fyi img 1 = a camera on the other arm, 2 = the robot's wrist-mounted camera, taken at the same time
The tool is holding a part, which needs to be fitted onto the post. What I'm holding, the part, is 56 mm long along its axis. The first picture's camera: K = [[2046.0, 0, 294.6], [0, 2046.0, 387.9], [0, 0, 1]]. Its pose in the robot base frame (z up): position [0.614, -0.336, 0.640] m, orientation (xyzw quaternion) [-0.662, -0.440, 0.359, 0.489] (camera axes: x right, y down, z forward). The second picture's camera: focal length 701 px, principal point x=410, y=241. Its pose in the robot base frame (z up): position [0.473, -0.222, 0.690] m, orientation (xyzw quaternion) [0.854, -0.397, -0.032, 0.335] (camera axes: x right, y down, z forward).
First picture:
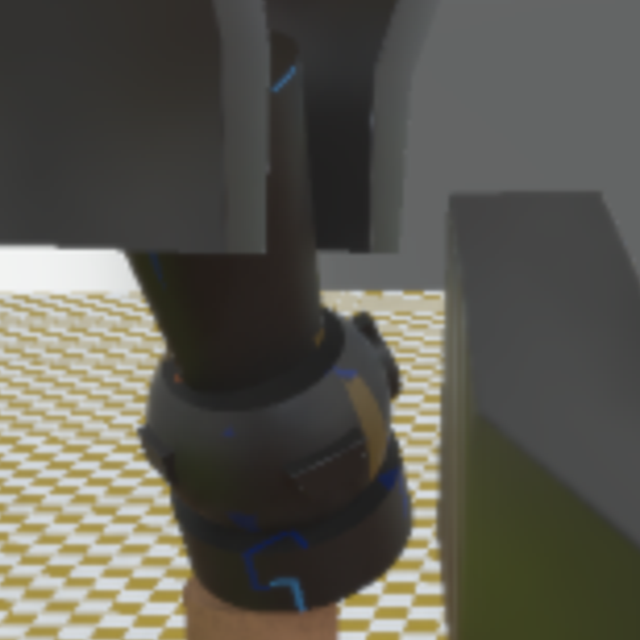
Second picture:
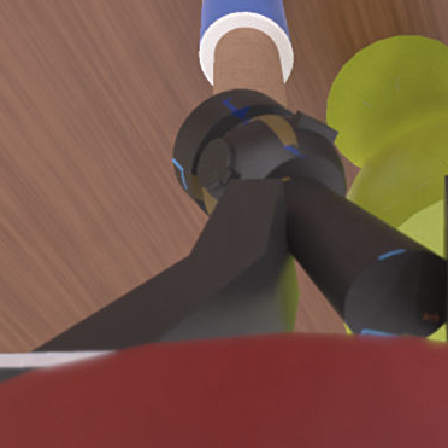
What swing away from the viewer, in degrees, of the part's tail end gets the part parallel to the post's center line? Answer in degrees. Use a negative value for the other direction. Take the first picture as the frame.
+23.0

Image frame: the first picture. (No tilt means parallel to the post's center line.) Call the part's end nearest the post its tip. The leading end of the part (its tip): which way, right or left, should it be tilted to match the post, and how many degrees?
Left, 9.2°

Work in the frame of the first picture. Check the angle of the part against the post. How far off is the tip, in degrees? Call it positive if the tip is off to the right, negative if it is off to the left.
+9.2°

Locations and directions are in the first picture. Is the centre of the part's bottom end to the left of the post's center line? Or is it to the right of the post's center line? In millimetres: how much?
right, 4.7 mm

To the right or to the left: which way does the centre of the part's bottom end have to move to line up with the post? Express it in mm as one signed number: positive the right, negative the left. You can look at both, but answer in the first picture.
-4.7

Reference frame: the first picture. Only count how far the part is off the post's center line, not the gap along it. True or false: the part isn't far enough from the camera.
False

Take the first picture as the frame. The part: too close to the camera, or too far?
Too far
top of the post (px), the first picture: x=259, y=584
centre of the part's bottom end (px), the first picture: x=300, y=532
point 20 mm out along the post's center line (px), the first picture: x=250, y=406
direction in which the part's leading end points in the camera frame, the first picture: [0.19, 0.77, 0.61]
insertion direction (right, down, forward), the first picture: [0.05, 0.96, 0.26]
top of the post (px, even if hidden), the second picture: x=254, y=150
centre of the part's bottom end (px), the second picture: x=234, y=150
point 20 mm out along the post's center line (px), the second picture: x=258, y=205
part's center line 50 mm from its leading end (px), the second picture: x=381, y=279
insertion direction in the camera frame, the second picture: [-0.21, -0.60, 0.77]
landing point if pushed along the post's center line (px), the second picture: x=234, y=137
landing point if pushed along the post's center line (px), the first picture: x=302, y=577

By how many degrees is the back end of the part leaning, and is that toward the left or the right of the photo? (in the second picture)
24.4°, toward the right.

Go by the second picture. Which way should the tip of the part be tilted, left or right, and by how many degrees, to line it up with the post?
Right, 24.4 degrees
